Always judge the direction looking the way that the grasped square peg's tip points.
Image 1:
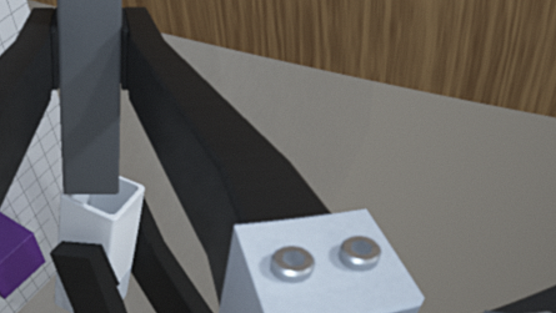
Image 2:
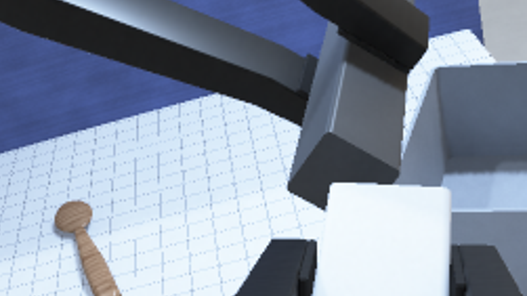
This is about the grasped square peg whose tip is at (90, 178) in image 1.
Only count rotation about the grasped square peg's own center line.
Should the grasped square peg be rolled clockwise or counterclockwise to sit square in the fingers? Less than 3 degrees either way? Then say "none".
none
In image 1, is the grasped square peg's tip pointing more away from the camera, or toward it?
away
